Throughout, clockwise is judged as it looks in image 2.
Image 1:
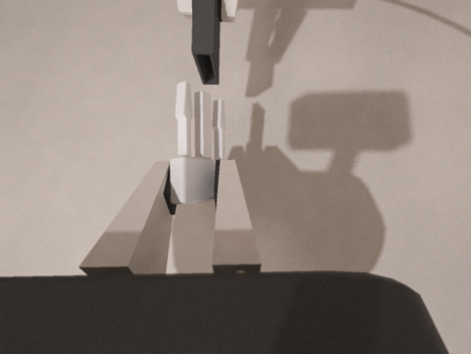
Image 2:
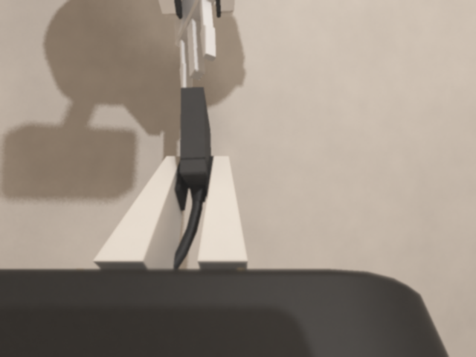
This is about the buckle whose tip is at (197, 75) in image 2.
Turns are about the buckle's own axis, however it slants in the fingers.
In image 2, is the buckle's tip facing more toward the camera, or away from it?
toward
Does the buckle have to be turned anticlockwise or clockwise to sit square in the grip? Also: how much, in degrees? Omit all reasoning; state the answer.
31 degrees anticlockwise
